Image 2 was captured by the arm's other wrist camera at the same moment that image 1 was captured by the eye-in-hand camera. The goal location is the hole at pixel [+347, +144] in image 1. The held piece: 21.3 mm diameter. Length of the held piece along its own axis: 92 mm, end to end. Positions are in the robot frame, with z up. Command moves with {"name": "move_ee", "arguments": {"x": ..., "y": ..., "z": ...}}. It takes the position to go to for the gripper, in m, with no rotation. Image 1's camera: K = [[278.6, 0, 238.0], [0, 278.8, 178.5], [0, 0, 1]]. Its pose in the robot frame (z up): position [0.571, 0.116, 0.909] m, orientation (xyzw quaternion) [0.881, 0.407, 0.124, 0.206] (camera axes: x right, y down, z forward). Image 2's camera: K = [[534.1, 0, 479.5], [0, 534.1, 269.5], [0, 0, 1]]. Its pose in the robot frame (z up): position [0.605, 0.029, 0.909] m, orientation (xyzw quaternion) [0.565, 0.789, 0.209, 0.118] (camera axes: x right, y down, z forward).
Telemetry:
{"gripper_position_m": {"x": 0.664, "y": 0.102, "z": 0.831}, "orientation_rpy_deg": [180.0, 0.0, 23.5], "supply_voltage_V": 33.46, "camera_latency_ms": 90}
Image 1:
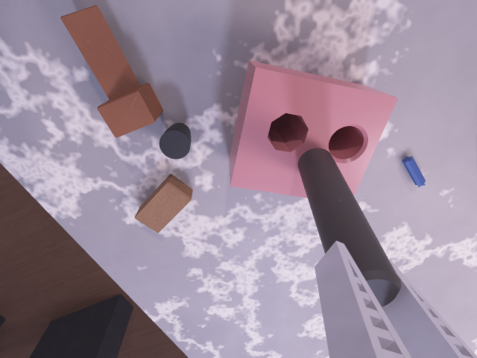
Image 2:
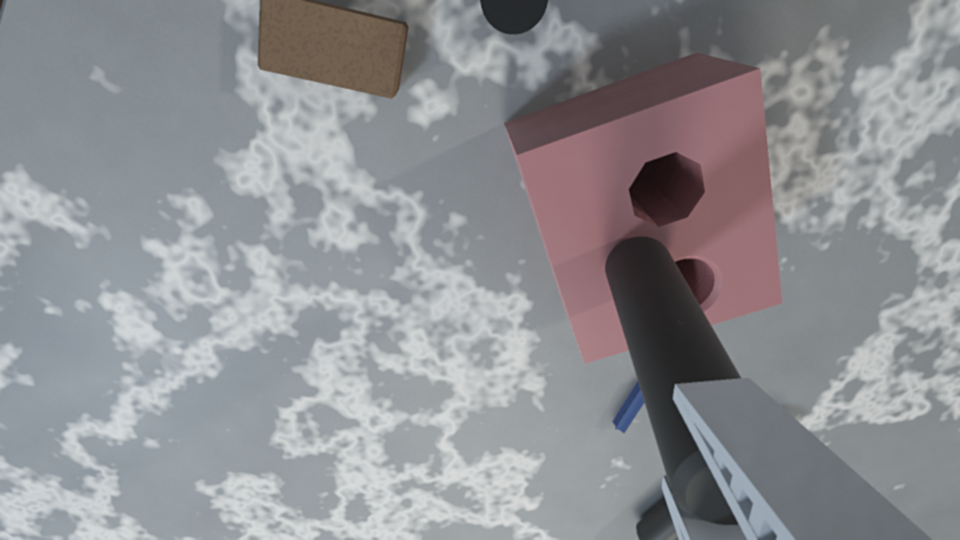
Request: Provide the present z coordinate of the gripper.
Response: 0.831
